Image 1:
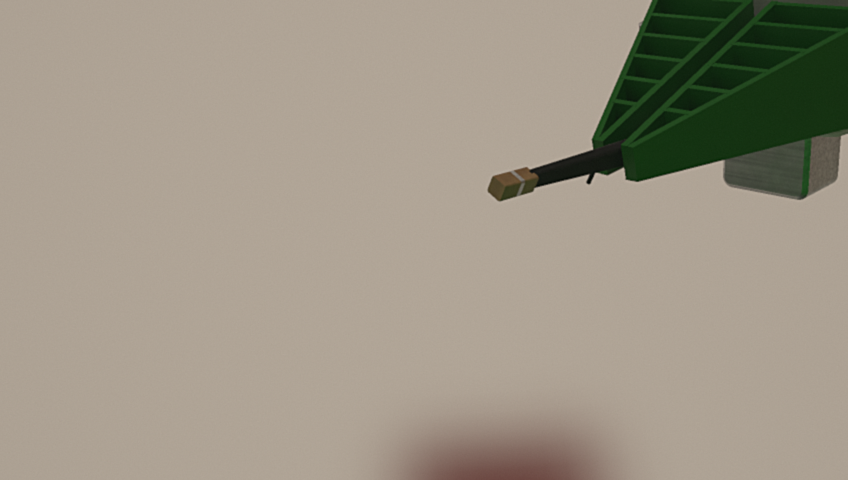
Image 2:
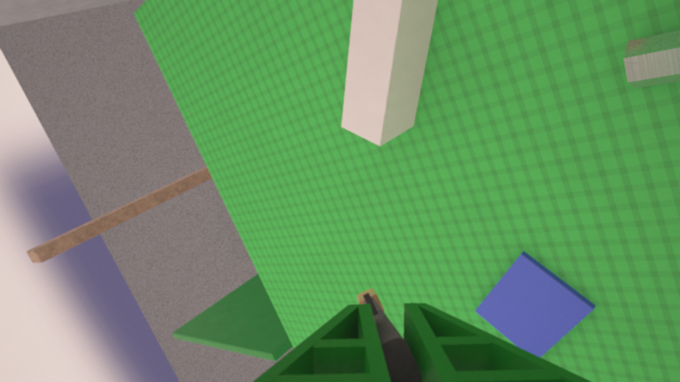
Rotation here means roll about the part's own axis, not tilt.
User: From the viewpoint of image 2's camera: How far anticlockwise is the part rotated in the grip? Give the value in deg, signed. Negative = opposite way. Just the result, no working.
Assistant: 24.5

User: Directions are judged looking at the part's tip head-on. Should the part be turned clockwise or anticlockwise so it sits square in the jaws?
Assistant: Anticlockwise

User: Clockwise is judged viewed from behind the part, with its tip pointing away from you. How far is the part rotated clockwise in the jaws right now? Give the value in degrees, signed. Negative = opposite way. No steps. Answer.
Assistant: -24.5

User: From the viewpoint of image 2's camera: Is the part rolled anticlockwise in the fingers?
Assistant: Yes
